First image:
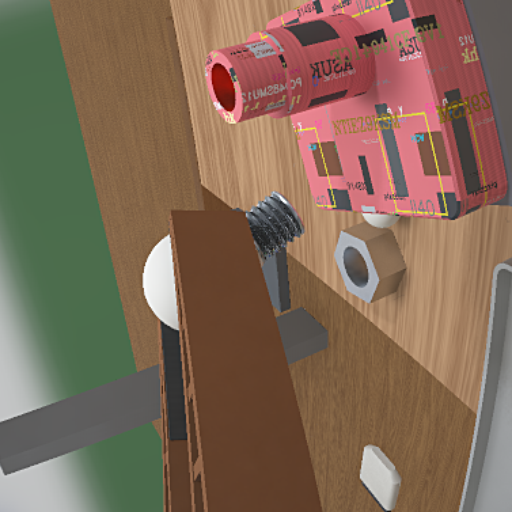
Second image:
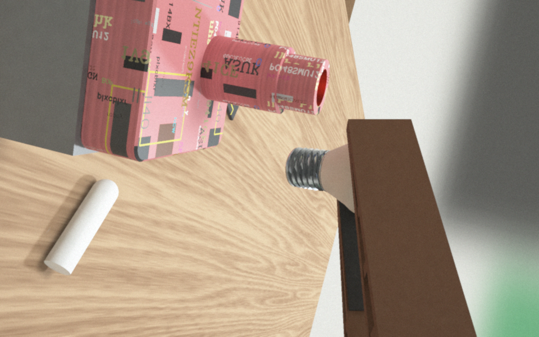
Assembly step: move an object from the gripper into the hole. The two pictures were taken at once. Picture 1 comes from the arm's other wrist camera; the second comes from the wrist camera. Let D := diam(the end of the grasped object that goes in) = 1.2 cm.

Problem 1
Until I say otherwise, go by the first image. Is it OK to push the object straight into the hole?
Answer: No. Tilt the object's tail end 17.4° toward the top of the picture and 10.2° toward the viewer, pivoting on its leading end. Move the object 32.5 mm toward the top of the picture and 21.1 mm away from the viewer. Then guide it straight in.
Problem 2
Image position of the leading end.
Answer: (289, 211)
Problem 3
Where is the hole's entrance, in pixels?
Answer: (223, 87)
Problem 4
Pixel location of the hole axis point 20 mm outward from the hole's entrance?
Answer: (151, 107)
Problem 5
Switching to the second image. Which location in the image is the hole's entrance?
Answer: (321, 87)
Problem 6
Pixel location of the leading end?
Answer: (295, 167)
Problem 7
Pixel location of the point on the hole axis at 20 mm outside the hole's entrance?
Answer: (380, 98)
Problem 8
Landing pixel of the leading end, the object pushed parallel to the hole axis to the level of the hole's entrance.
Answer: (284, 164)
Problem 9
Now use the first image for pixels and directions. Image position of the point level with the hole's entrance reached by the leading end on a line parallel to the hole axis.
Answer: (302, 207)
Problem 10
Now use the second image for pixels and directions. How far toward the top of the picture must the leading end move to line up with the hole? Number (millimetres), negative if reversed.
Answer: +26.0
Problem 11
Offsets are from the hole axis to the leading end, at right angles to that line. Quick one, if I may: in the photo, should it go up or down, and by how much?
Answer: Up, 26.0 mm
